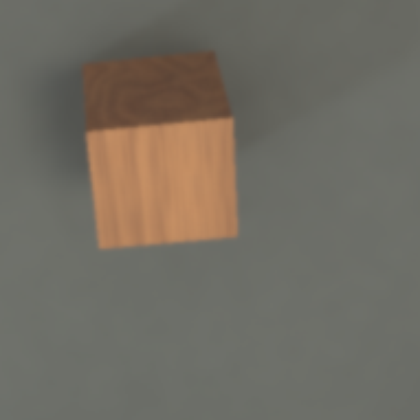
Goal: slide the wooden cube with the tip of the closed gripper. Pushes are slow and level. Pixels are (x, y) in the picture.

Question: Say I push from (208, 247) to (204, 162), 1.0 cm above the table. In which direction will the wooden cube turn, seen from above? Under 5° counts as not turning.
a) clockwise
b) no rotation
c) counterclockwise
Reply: c
